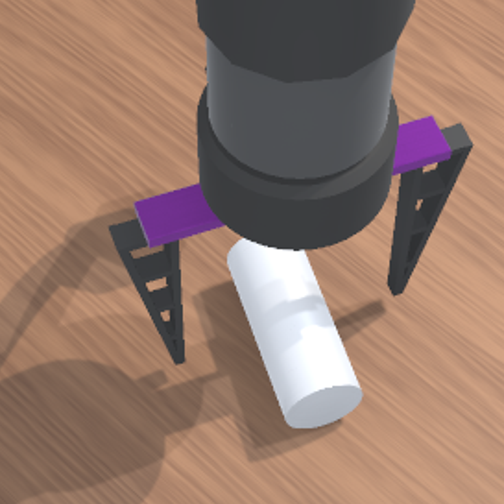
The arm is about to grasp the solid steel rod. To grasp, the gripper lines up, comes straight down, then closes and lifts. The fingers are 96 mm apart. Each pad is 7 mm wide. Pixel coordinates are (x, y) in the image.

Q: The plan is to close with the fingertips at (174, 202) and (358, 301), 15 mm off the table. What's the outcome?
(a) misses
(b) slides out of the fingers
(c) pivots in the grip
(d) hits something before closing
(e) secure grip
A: b
